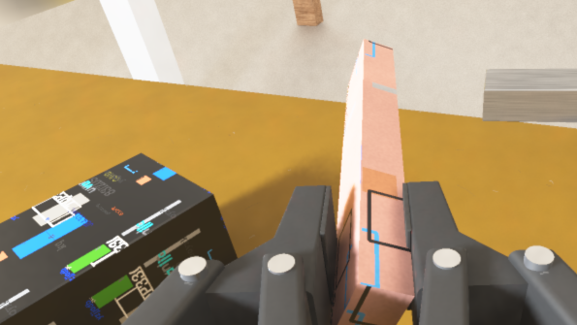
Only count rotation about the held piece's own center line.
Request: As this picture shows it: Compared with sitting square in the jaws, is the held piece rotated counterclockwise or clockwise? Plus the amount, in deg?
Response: Clockwise, 21.7°
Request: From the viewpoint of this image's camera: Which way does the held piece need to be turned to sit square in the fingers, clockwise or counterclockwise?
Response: Counterclockwise
